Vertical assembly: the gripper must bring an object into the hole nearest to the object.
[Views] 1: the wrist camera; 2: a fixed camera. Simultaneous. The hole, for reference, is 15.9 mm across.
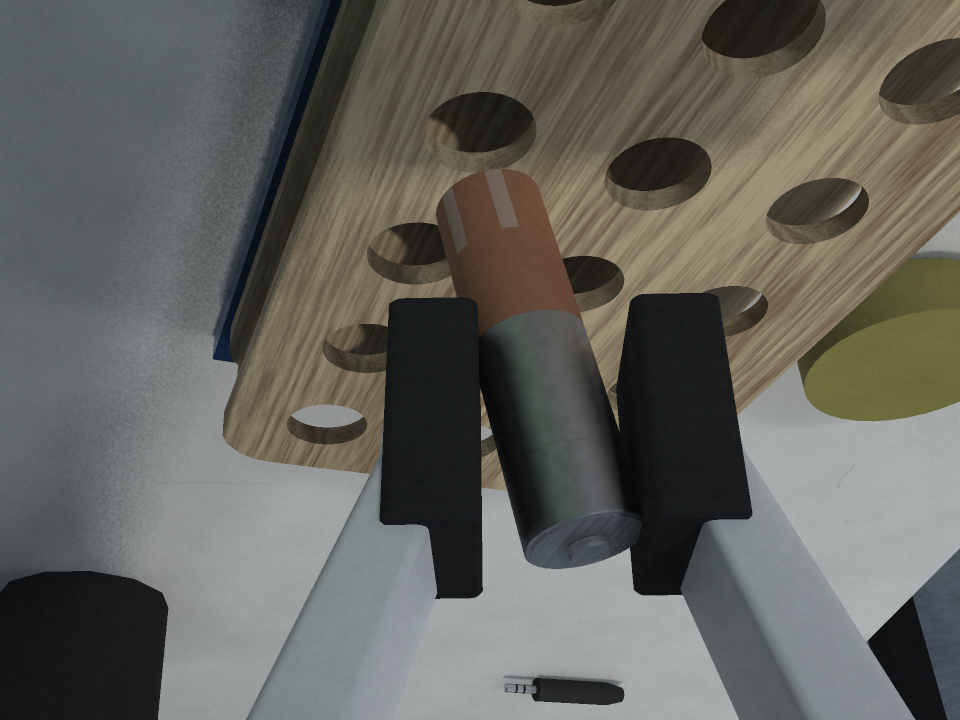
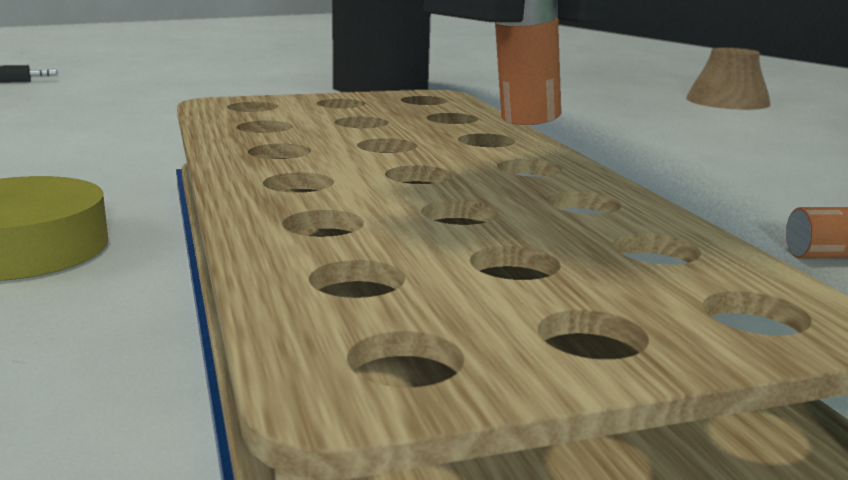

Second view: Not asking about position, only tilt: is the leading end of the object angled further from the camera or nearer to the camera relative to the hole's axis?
further

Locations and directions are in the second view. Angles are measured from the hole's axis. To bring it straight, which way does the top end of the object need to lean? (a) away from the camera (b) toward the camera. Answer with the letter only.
a

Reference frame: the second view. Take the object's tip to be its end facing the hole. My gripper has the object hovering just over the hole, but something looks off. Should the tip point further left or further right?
Further left.
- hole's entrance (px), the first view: (480, 134)
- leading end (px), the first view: (487, 204)
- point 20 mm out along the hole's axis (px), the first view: (488, 245)
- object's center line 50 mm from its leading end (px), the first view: (588, 543)
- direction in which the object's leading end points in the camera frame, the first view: [-0.22, -0.82, 0.53]
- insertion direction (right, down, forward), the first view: [-0.06, -0.83, 0.55]
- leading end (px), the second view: (531, 116)
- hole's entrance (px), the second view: (529, 167)
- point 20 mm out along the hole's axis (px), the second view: (535, 85)
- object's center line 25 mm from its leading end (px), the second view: (525, 10)
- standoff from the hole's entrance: 13 mm
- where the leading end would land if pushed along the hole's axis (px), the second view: (527, 167)
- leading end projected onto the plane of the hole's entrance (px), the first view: (482, 135)

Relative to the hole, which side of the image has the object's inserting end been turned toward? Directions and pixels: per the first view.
Left
